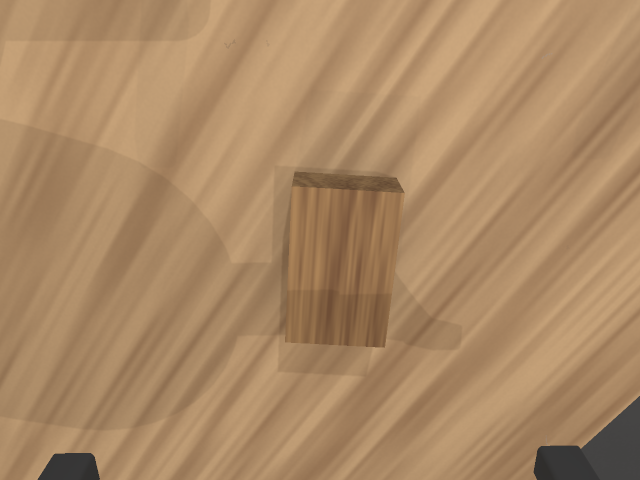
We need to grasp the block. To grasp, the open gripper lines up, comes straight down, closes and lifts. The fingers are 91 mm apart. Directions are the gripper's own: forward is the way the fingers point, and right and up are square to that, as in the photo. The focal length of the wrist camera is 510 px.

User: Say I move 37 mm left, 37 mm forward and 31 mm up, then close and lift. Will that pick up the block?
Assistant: No

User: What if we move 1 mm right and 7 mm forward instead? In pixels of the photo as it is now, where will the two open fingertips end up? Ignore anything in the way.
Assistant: (113, 441) and (524, 434)
